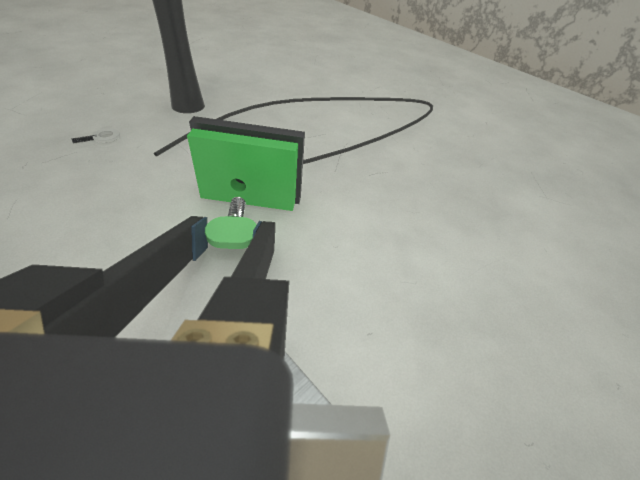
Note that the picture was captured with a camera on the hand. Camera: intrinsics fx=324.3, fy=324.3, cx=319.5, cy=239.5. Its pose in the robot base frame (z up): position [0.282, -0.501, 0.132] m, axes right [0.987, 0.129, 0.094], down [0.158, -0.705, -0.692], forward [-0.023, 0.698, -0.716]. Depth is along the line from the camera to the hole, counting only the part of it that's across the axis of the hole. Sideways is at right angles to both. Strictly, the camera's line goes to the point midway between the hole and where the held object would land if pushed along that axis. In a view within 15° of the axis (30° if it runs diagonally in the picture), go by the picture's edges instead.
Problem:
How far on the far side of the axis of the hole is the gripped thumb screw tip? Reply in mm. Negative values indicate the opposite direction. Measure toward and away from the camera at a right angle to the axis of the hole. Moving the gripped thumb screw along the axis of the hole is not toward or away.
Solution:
0.9
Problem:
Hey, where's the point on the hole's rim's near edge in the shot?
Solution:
(240, 179)
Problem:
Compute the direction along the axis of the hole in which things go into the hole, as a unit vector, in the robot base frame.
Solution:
[-0.02, 1.00, 0.00]
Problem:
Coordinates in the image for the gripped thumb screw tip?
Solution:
(238, 201)
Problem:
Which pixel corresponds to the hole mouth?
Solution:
(238, 185)
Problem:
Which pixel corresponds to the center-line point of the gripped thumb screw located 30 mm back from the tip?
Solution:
(229, 242)
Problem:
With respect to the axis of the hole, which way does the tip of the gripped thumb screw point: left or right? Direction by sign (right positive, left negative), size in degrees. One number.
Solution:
-7.8
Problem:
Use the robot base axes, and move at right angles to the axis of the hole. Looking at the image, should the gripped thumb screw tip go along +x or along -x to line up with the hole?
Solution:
-x
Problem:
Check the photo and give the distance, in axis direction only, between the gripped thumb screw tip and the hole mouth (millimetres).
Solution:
11.4 mm
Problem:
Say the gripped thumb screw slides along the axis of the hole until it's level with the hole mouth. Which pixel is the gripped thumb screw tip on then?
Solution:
(244, 189)
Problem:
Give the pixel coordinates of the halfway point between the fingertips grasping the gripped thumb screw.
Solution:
(233, 234)
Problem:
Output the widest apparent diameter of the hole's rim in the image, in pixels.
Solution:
16 px
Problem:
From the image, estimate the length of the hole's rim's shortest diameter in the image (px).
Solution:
12 px
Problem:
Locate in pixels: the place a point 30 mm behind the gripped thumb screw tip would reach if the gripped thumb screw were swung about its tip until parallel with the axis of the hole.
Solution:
(221, 240)
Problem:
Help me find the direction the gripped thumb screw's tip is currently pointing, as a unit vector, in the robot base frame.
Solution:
[-0.16, 0.99, 0.03]
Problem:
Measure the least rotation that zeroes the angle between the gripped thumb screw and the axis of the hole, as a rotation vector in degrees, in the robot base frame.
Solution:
[-2, 0, -8]
